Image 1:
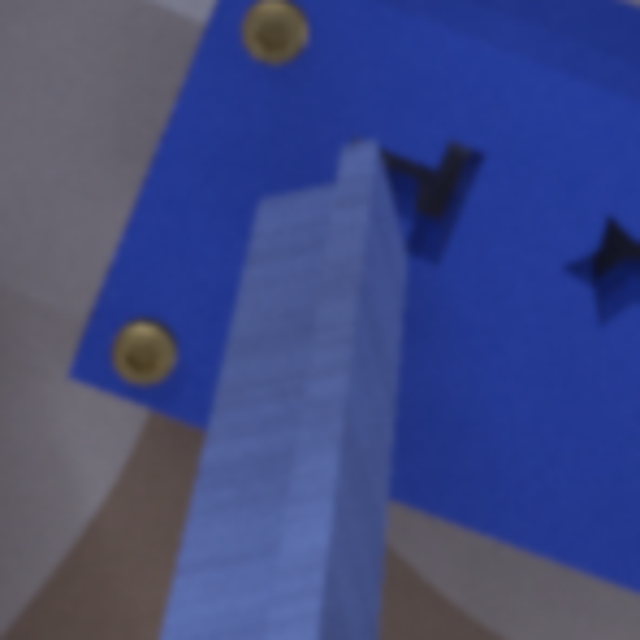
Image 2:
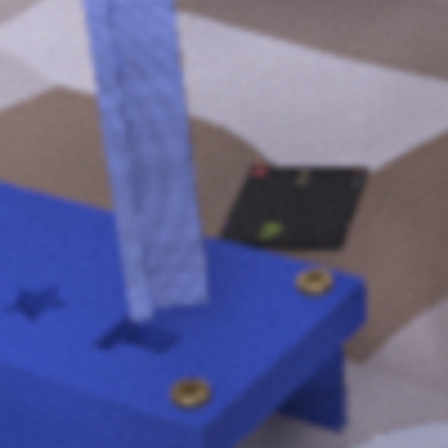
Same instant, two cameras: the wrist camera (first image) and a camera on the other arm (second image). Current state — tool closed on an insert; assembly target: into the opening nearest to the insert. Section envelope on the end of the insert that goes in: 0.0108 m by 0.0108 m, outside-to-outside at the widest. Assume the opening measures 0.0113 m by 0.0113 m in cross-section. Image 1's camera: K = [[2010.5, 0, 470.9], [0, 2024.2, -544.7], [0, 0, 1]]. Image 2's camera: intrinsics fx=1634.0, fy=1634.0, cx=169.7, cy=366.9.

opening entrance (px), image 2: (143, 336)
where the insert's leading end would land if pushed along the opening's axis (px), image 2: (177, 346)
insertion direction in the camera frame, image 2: [0.11, 0.82, 0.56]
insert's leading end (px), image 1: (329, 213)
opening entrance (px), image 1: (402, 187)
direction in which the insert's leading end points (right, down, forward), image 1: [0.01, -0.14, 0.99]
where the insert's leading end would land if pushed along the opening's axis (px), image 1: (337, 162)
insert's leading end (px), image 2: (170, 296)
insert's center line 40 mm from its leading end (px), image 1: (278, 536)

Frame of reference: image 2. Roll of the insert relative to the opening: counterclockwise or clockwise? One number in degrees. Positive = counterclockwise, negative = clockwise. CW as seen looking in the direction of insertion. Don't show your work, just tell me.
+35

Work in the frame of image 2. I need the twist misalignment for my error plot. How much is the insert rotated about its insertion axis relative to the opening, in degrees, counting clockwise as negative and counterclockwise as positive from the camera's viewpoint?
35°

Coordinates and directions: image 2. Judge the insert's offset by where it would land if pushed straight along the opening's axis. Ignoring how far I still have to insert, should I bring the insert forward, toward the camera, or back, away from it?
I should bring it back.
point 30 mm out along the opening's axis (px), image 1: (384, 393)
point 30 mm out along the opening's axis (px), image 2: (116, 154)
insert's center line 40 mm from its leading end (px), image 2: (135, 34)

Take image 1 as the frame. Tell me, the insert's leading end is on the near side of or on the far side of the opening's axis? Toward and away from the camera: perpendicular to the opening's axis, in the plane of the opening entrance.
near side

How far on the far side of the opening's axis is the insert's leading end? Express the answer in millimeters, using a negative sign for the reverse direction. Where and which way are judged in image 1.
-2
